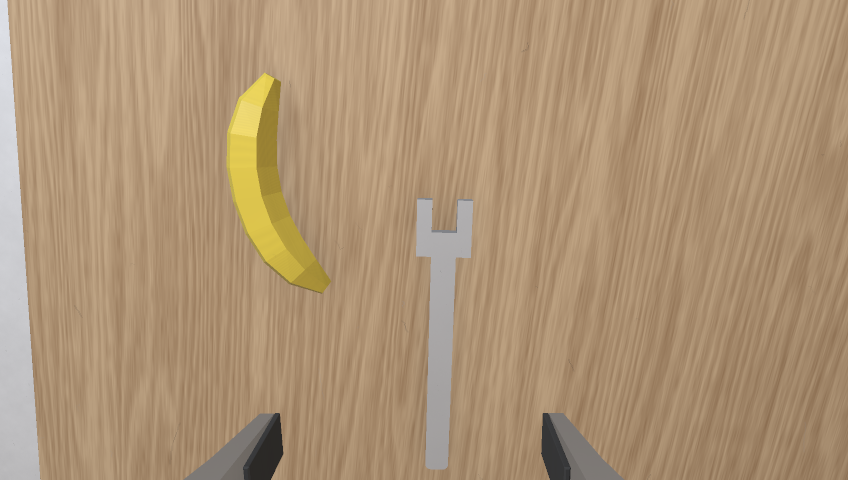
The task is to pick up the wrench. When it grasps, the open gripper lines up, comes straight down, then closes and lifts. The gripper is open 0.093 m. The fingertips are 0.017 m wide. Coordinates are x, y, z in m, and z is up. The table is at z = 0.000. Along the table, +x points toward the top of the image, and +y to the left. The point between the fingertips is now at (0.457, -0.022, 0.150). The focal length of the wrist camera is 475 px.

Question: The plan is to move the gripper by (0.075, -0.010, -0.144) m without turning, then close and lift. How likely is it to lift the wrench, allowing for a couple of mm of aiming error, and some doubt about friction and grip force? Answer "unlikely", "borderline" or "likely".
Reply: borderline
